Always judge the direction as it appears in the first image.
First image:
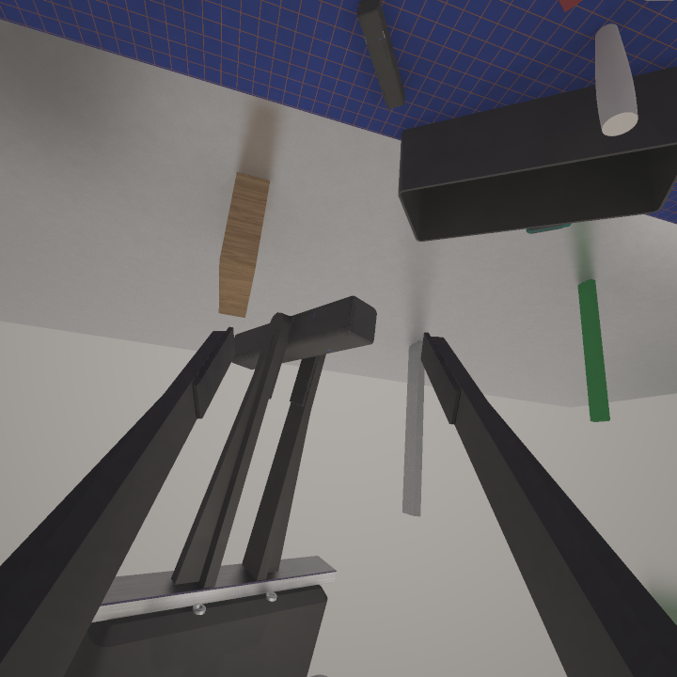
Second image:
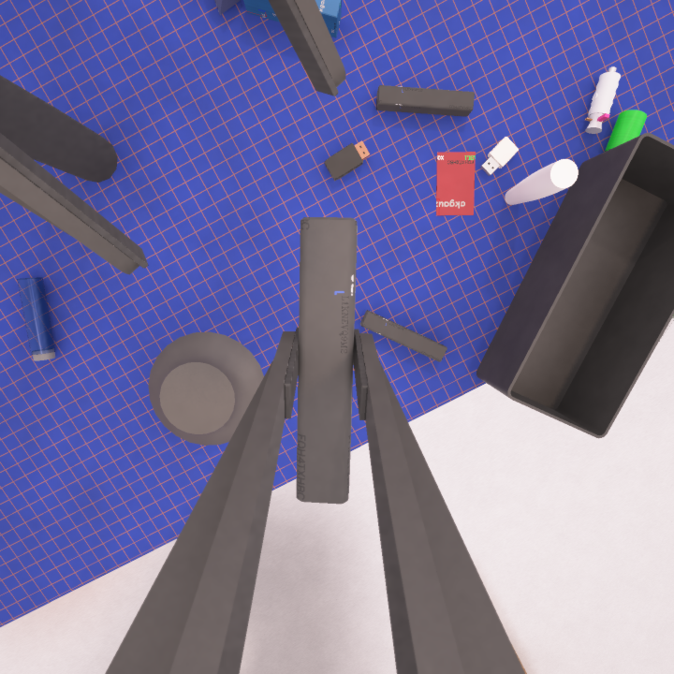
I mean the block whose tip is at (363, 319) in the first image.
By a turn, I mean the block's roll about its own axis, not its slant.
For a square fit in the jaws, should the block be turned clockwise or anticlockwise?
anticlockwise
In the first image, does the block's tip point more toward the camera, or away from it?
toward
